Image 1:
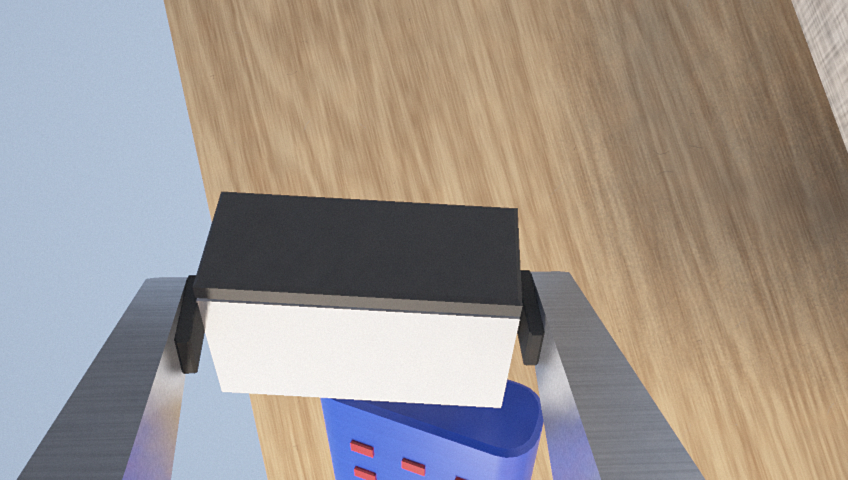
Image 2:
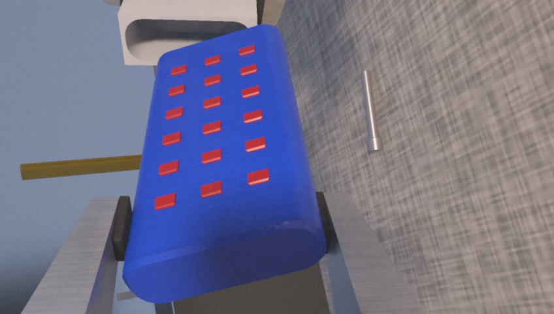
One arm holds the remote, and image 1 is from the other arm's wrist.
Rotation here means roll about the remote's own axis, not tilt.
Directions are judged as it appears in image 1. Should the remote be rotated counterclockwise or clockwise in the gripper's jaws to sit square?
counterclockwise

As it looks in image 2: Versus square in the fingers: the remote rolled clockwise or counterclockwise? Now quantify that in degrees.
18 degrees counterclockwise

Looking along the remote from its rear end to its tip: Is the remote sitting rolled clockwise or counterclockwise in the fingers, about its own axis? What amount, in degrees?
18 degrees counterclockwise

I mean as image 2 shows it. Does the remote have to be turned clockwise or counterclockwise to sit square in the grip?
clockwise

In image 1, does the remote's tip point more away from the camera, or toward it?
toward
